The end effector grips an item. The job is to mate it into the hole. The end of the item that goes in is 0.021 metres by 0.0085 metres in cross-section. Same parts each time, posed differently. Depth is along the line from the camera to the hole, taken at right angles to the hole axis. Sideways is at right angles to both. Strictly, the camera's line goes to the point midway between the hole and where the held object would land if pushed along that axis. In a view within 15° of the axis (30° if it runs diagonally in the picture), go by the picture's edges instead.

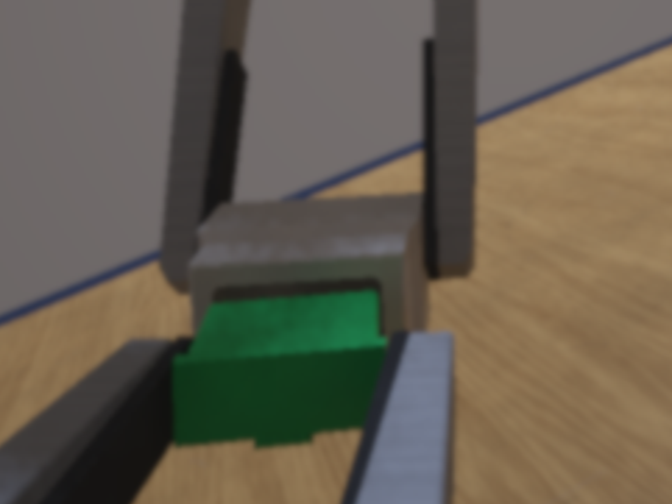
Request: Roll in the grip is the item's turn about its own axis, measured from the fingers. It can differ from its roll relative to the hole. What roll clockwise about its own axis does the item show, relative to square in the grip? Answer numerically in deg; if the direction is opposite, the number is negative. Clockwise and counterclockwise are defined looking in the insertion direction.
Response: 0
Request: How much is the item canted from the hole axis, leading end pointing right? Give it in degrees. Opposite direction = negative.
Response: -6
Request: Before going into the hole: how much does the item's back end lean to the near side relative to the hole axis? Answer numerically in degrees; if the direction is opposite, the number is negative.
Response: 3
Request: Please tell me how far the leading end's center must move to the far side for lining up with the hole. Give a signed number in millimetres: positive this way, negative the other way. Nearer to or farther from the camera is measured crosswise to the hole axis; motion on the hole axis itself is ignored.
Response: -0.2
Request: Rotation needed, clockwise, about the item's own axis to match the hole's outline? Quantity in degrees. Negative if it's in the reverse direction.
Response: -1
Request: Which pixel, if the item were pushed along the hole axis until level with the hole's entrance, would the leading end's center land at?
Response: (299, 319)
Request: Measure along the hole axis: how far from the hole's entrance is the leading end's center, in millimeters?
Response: 3.1 mm

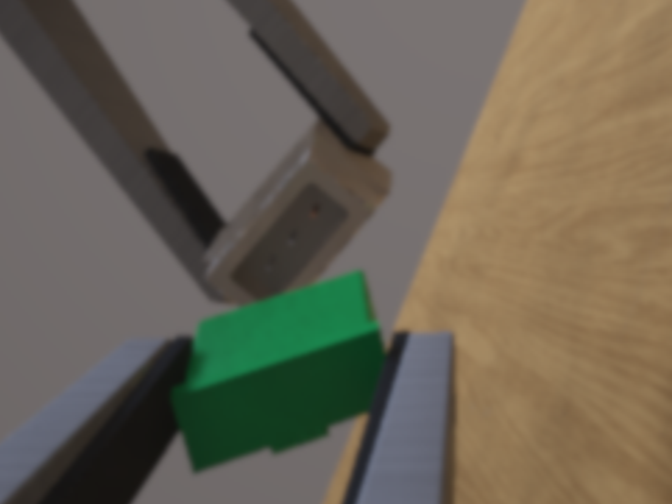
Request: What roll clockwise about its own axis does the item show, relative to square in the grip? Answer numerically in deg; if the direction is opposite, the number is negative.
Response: -12
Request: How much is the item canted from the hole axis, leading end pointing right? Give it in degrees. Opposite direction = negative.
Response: -8
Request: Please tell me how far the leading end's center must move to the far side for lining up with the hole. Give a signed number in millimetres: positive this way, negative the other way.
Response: 8.1
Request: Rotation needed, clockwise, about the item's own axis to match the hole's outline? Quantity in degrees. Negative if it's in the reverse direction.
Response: -36
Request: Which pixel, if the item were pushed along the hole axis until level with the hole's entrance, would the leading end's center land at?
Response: (326, 207)
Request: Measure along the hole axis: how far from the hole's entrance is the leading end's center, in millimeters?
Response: 44.8 mm

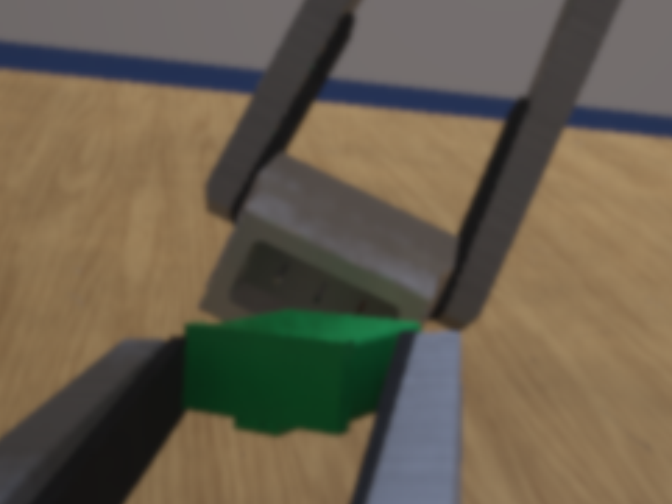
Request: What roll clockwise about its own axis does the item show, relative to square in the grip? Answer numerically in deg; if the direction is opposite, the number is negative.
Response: 2
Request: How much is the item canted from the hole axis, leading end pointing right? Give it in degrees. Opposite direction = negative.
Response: 30
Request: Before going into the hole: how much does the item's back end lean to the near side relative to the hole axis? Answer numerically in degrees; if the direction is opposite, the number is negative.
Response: 2
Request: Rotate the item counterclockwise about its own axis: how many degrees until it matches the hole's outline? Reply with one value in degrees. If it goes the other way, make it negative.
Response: -29
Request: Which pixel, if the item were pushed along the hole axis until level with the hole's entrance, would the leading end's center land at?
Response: (360, 325)
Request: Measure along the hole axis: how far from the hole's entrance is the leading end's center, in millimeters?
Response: 7.6 mm

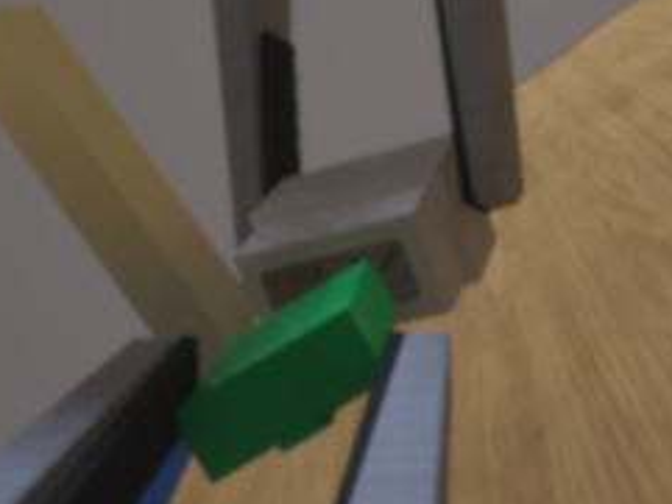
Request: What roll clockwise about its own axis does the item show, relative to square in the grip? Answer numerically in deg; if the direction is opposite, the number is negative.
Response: -30
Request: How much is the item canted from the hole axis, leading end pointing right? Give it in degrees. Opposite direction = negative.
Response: -3
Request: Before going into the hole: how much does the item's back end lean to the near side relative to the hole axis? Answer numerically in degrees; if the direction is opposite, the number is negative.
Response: 14
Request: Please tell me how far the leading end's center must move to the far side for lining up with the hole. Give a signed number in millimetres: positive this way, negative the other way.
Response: -0.1
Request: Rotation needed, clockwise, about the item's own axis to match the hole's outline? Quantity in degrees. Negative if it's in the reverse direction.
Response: 12
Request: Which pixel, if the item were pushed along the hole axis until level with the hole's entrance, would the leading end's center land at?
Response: (339, 286)
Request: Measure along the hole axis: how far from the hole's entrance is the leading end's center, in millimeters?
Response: 9.5 mm

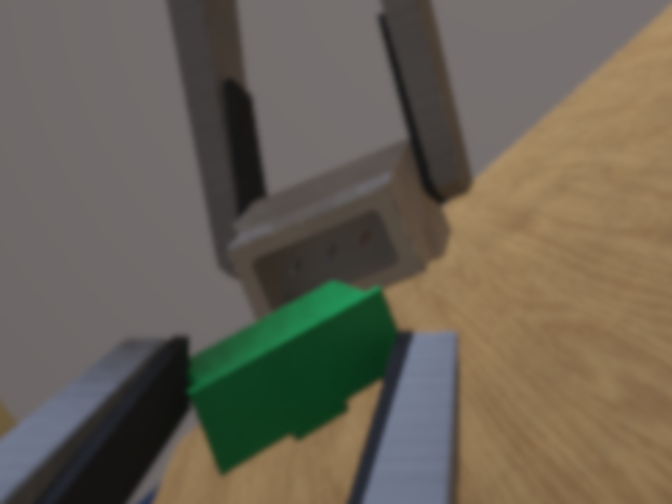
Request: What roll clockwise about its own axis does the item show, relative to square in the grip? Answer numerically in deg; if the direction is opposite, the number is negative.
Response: -23
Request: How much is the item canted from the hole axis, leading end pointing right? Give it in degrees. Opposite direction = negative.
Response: -16
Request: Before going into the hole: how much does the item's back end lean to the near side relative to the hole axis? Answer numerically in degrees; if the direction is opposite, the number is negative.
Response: 27
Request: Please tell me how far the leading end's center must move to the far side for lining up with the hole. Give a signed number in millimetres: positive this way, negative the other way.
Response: -0.3
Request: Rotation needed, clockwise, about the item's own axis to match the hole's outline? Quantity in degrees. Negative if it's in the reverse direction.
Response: -2
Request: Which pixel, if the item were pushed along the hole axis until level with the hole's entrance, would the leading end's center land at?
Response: (325, 264)
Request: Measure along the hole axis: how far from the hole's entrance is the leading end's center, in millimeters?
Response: 29.1 mm

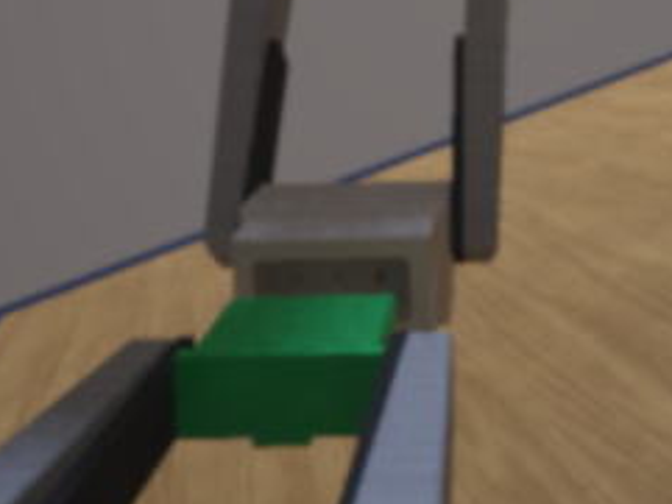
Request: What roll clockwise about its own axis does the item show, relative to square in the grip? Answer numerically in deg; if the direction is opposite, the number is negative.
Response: 0
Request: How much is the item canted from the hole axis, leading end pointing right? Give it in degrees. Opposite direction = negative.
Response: 0
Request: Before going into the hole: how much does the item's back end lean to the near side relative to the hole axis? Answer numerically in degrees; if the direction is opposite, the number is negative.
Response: 0
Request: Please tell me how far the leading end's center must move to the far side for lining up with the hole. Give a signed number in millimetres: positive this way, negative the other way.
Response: 0.0
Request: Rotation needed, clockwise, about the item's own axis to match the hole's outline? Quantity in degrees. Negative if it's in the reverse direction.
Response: 0
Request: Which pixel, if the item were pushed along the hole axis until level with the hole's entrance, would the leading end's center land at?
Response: (331, 291)
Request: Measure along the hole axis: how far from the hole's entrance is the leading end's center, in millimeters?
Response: 11.8 mm

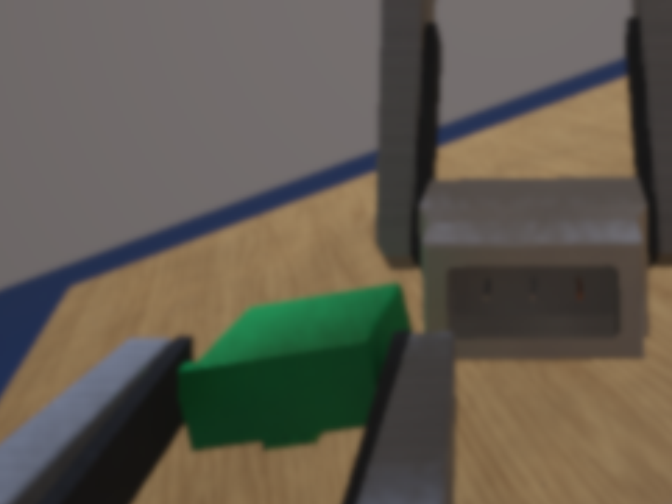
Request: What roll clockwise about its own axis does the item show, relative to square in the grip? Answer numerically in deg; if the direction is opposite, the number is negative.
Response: -11
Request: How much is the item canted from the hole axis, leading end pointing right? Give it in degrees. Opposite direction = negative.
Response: 6
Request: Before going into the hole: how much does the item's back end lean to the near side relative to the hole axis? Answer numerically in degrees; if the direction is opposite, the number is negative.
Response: -2
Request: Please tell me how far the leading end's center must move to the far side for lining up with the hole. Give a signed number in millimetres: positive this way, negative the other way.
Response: -9.7
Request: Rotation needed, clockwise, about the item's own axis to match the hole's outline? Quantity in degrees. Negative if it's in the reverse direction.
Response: 11
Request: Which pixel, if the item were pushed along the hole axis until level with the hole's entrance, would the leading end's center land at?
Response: (333, 321)
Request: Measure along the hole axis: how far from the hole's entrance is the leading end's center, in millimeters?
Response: 1.3 mm

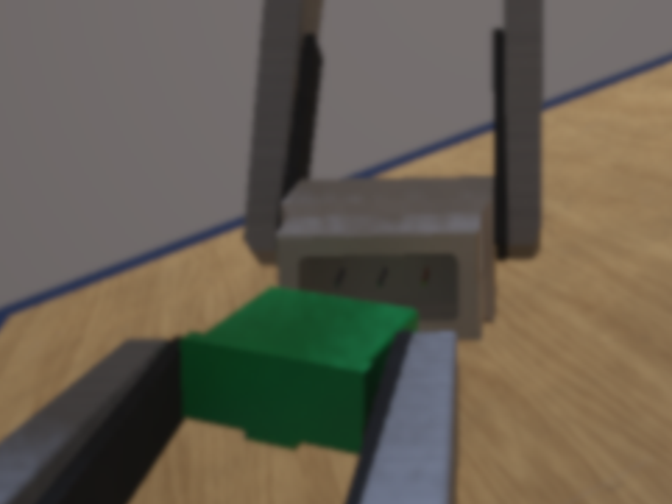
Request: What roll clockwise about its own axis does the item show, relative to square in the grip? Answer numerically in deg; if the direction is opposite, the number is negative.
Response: 3
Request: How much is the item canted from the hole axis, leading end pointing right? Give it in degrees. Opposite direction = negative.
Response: 15
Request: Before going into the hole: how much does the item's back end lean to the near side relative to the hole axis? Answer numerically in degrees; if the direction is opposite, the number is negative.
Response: -7
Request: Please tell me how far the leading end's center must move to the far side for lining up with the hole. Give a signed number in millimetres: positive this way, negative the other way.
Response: -2.4
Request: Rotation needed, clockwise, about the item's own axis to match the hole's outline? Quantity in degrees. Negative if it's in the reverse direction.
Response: -3
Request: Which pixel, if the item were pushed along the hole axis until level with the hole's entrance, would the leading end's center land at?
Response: (355, 298)
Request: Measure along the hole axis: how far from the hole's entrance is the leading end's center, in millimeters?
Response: 9.8 mm
